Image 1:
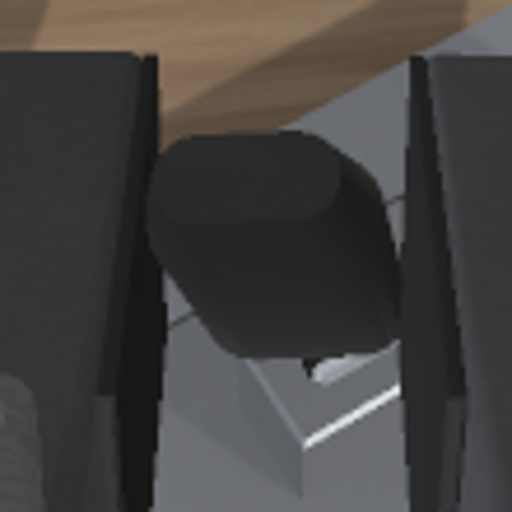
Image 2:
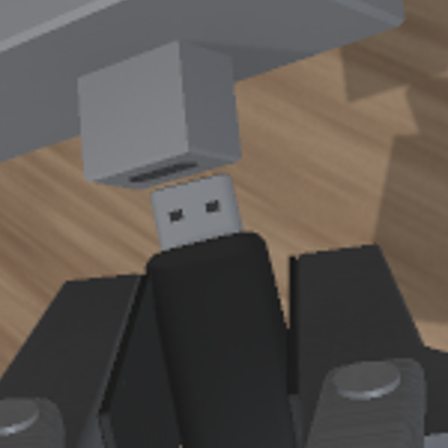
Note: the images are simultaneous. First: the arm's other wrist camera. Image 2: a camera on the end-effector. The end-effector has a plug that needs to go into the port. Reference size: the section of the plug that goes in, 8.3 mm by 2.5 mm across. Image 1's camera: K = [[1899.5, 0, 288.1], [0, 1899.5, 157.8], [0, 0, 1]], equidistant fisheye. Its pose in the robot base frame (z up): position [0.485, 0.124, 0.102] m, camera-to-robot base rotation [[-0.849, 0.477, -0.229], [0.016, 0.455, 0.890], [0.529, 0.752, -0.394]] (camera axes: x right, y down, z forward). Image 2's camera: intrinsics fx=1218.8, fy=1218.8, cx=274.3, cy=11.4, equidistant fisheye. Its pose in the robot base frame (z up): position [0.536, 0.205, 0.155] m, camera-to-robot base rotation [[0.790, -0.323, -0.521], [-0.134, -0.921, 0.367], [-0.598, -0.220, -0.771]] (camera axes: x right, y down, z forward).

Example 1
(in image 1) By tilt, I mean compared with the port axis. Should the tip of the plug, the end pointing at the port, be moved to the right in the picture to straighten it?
No
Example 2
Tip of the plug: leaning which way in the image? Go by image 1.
Right
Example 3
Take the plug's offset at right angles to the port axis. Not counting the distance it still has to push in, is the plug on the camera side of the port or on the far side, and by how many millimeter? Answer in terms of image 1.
On the camera side, 1 mm.
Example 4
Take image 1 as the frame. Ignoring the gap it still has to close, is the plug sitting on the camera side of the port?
Yes
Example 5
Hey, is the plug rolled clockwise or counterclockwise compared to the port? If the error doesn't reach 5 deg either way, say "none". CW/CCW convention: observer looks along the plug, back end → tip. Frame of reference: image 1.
Clockwise
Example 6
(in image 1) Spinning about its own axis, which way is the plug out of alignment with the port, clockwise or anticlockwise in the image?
It's out clockwise.
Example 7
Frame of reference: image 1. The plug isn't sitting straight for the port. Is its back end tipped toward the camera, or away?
Toward
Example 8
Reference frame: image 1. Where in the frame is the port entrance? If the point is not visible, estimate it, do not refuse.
[363, 340]
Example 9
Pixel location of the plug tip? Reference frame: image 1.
[320, 339]
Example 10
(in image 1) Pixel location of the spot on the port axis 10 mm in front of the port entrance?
[370, 275]
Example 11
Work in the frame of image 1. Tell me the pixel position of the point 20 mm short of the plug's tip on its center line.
[280, 251]
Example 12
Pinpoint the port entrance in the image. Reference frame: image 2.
[162, 172]
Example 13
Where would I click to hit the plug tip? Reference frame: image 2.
[190, 185]
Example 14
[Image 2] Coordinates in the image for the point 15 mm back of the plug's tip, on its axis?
[221, 327]
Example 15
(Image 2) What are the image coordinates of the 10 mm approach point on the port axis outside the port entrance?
[171, 270]
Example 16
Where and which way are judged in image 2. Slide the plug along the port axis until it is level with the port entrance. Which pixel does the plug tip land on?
[188, 167]
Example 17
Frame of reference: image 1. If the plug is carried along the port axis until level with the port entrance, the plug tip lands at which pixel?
[320, 350]
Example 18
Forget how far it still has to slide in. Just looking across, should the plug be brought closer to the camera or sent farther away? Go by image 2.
farther away
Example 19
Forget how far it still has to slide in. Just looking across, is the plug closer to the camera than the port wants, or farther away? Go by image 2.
closer
